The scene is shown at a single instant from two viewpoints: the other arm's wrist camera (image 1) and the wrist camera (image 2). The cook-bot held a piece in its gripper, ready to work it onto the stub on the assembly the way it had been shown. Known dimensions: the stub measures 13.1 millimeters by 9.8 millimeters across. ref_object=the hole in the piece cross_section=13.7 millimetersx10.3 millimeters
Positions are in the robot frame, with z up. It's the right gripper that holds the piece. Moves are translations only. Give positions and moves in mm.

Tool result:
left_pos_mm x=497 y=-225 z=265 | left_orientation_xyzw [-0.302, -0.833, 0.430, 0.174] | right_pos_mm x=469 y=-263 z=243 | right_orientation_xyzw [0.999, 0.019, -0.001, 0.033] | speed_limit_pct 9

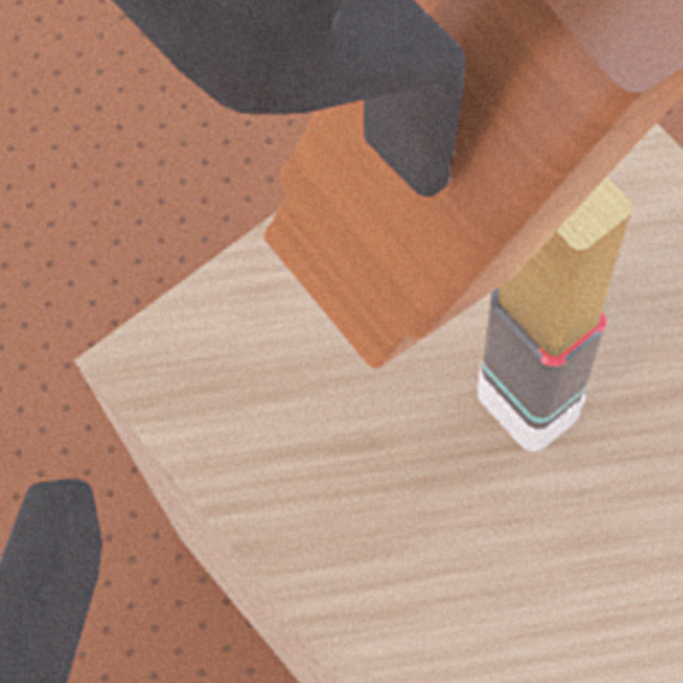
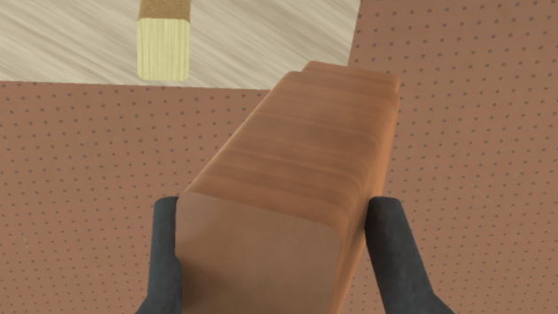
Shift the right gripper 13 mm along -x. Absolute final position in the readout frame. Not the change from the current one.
x=456 y=-263 z=243
